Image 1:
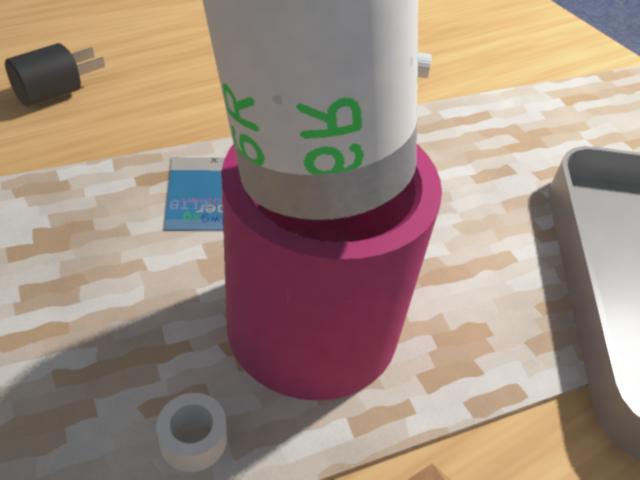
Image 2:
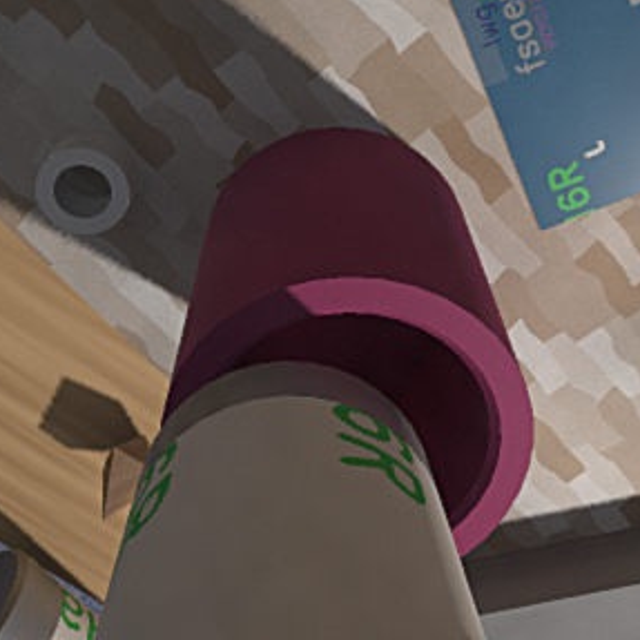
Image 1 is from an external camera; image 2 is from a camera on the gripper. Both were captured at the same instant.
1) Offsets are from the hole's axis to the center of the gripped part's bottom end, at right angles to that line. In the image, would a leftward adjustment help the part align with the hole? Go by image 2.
No

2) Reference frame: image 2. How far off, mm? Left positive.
12.2 mm

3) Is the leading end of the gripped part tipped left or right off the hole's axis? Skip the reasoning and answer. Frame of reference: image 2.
Left

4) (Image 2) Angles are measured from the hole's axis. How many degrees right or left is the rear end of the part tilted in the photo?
2° right.

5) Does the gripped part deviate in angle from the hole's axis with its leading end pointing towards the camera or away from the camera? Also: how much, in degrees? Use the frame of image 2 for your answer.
12° away

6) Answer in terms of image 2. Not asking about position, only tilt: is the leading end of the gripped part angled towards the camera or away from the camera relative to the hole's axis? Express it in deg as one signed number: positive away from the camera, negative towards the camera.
12

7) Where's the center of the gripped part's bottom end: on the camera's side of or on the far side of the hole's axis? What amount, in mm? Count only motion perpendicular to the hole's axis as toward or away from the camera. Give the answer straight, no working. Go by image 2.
1.0 mm to the far side

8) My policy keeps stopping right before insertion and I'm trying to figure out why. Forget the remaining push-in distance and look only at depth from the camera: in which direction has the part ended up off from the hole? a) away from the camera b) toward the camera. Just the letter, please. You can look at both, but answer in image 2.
a
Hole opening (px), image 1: [332, 175]
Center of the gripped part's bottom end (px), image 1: [328, 168]
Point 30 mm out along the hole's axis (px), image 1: [342, 102]
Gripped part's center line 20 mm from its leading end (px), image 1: [322, 112]
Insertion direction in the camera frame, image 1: [-0.08, 0.68, 0.73]
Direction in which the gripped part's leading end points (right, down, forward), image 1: [0.10, 0.75, 0.66]
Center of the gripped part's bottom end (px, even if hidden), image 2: [285, 497]
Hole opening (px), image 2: [348, 444]
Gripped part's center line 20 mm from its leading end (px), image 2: [287, 559]
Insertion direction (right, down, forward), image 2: [-0.03, -0.31, 0.95]
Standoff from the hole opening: 13.5 mm
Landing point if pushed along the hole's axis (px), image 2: [287, 449]
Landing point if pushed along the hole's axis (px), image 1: [324, 199]

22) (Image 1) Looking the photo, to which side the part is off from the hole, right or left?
Left

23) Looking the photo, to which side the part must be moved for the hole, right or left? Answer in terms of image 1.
Right

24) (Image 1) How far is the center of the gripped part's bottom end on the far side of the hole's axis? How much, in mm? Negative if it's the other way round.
-12.1

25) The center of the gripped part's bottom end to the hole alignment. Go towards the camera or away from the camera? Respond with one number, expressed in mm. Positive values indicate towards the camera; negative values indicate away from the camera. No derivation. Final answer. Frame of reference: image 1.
-12.1
